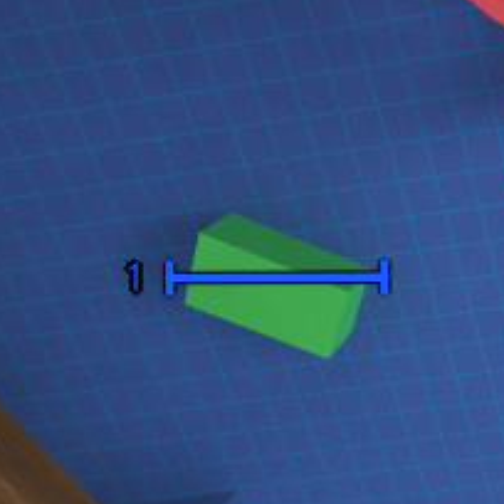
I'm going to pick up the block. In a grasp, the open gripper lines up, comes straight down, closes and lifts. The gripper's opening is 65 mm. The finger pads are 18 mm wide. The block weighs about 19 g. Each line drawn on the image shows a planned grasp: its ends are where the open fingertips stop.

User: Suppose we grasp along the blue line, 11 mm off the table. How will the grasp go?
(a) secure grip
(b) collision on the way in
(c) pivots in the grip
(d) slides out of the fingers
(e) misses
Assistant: a
